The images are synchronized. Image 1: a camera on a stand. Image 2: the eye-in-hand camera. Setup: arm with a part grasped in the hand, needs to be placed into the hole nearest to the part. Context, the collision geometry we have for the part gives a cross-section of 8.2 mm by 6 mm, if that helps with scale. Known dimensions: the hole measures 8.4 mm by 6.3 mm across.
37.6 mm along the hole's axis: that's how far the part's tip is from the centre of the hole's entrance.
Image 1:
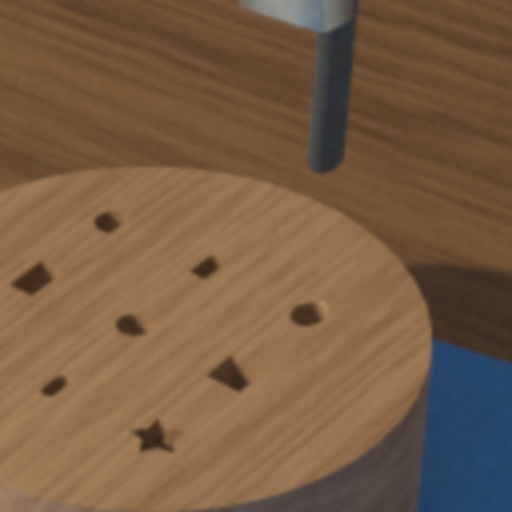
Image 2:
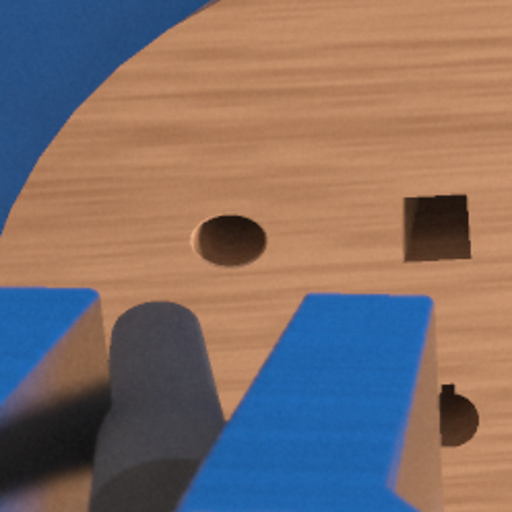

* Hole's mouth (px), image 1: (309, 313)
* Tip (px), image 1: (325, 158)
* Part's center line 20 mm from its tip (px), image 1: (331, 90)
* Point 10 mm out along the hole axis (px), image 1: (311, 272)
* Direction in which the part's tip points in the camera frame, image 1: [0.08, 0.56, 0.82]
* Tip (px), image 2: (156, 332)
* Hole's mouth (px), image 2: (228, 241)
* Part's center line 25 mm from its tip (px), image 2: (159, 375)
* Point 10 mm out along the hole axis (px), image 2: (213, 265)
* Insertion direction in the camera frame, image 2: [-0.08, -0.22, 0.97]
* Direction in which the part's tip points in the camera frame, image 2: [-0.30, -0.03, 0.95]
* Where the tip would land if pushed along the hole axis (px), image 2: (226, 227)
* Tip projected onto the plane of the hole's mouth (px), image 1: (316, 316)
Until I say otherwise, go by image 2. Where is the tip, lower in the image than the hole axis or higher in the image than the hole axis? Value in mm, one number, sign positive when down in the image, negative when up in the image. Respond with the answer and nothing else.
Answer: -1.7
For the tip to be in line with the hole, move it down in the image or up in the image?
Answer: Down
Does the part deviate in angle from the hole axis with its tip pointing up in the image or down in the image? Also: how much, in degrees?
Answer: 10.5 deg down
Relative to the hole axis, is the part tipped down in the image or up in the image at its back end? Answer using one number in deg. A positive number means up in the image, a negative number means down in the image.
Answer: 10.5
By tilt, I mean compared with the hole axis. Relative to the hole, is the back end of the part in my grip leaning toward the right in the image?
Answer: Yes
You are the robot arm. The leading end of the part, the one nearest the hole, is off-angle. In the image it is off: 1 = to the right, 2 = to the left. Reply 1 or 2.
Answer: 2
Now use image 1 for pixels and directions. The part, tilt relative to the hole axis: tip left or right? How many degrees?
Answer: 0.9 deg left
